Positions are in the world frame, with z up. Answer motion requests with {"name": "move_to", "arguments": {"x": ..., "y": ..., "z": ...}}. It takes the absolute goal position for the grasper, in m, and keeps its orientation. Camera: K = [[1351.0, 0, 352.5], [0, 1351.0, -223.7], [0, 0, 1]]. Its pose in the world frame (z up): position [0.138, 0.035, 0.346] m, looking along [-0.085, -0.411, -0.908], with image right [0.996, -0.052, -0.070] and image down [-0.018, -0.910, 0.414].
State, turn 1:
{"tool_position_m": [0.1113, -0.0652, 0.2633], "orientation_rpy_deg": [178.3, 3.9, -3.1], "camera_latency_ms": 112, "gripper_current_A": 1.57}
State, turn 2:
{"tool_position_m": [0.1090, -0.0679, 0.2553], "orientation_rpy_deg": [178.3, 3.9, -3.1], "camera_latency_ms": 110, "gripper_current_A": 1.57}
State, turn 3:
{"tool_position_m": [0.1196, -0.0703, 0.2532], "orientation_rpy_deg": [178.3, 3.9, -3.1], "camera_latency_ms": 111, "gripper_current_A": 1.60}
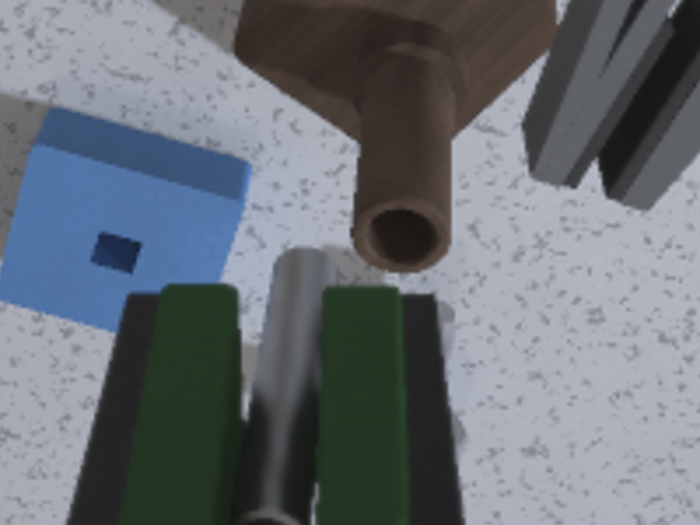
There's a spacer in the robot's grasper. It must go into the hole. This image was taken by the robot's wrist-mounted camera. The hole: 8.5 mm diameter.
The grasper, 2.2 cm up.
{"name": "move_to", "arguments": {"x": 0.1196, "y": -0.0703, "z": 0.2752}}
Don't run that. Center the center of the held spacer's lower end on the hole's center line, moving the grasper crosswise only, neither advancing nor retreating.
{"name": "move_to", "arguments": {"x": 0.1285, "y": -0.0818, "z": 0.2532}}
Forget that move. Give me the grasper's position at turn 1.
[0.1113, -0.0652, 0.2633]
